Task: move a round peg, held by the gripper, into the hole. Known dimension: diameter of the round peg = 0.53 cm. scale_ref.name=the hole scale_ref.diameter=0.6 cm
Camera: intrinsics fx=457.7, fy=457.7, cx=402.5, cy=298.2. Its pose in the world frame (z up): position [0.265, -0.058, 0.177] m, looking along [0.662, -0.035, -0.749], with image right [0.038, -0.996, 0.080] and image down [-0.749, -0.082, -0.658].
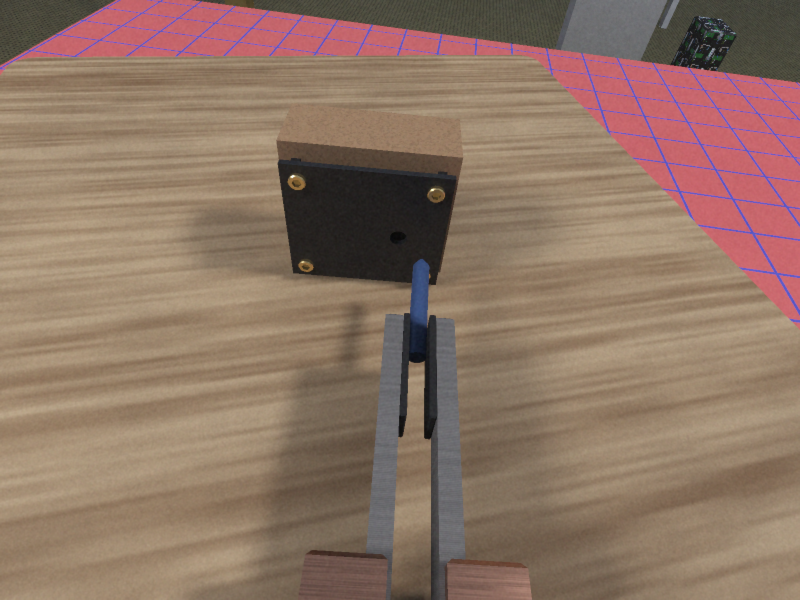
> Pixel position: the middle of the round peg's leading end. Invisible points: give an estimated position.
[421, 260]
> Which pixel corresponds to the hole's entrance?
[398, 238]
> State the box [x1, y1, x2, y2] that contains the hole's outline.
[389, 231, 406, 244]
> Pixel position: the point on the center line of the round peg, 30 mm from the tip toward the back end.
[417, 332]
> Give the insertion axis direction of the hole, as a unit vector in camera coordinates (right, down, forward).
[0.04, -0.75, 0.66]
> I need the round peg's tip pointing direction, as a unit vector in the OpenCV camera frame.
[0.06, -0.75, 0.66]
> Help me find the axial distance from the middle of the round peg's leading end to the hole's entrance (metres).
0.0105 m
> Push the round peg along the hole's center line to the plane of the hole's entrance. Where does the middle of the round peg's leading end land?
[421, 239]
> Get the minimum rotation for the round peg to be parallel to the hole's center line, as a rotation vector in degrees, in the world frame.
[0, 0, 1]
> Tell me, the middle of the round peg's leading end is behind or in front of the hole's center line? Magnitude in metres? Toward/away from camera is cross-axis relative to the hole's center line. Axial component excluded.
0.0000 m
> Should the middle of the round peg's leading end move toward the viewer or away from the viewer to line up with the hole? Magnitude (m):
0.0000 m
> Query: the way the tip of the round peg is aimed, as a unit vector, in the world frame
[1.00, -0.03, 0.00]
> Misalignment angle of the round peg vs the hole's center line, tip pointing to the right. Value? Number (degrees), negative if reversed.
+1
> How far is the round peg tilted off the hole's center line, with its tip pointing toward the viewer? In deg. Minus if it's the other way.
0
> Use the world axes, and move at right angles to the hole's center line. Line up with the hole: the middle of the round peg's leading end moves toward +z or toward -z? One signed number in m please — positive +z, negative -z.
-0.0005
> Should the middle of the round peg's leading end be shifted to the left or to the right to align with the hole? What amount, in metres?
Left, 0.0082 m
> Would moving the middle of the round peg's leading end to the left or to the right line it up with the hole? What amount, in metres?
Left, 0.0082 m
